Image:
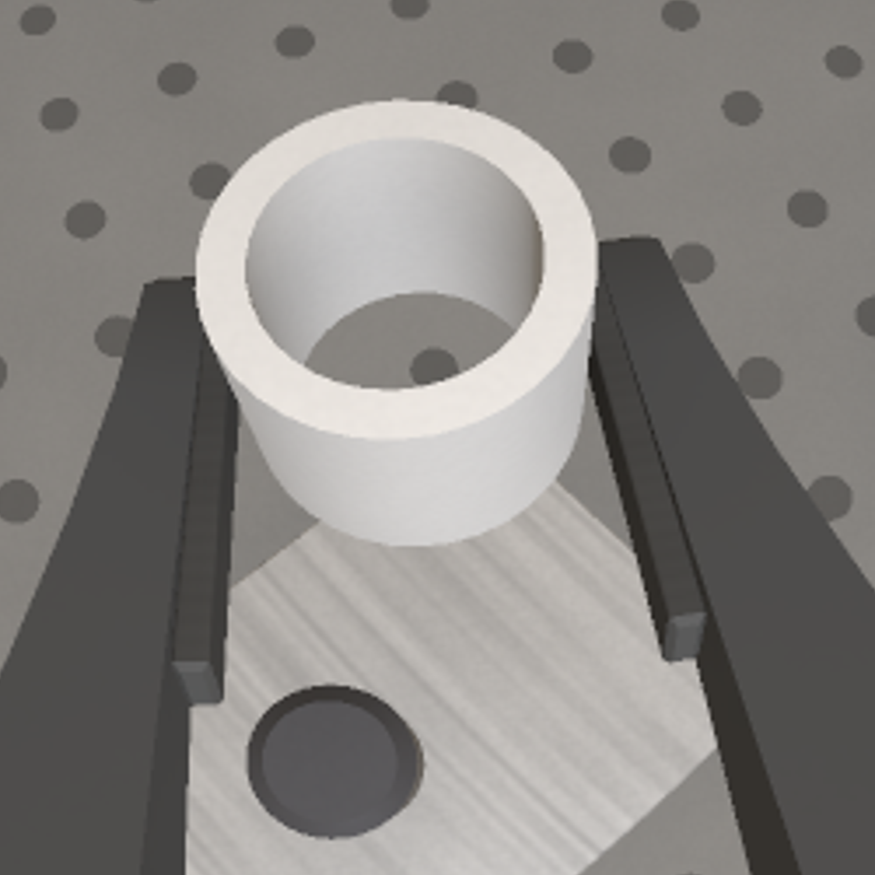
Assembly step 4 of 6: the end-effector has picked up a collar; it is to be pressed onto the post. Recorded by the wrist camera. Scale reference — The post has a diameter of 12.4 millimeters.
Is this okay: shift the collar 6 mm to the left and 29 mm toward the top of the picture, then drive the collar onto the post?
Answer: No. That move goes the wrong way. Swing the collar's back end 2 degrees to the right and 7 degrees toward the bottom of the picture, pivoting on its leading end. Shift the collar 6 mm to the left and 29 mm toward the bottom of the picture. Then push it straight on.

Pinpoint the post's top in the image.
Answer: (329, 761)

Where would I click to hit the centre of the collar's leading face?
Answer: (417, 395)

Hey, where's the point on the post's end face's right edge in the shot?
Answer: (396, 762)

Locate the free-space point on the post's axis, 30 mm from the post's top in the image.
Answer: (273, 755)

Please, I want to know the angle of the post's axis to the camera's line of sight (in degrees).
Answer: 5

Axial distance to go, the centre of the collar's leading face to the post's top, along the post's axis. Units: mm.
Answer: Unclear from nearly end-on: about 0 to 6 mm. A side view would help.

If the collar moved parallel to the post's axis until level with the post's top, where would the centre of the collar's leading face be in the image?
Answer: (418, 401)
